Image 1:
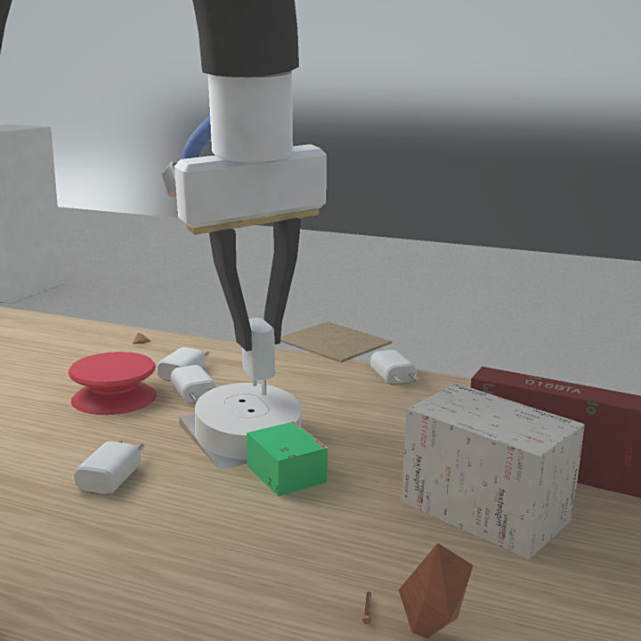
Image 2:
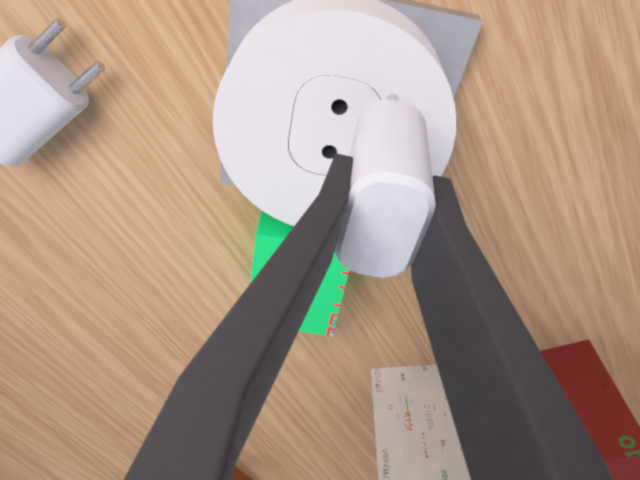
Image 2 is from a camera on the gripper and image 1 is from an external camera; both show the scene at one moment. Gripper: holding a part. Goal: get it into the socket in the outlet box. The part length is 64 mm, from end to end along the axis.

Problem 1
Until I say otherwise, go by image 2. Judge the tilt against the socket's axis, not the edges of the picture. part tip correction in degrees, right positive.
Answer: -3.8

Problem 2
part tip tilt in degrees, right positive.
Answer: 3.8

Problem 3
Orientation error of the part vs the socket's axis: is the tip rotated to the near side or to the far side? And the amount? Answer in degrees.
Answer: far side, 1.1°

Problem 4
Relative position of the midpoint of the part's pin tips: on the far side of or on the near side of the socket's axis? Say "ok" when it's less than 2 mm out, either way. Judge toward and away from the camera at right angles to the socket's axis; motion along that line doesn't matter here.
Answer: near side
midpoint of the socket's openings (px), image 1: (246, 405)
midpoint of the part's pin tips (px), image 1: (259, 390)
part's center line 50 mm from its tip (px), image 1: (258, 339)
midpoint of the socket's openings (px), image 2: (334, 130)
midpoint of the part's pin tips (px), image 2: (385, 123)
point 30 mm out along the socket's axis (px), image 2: (331, 172)
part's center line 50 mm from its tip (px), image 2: (383, 202)
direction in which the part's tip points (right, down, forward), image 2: [0.12, -0.62, 0.77]
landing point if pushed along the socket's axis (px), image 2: (384, 115)
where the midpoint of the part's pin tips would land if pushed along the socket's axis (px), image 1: (259, 397)
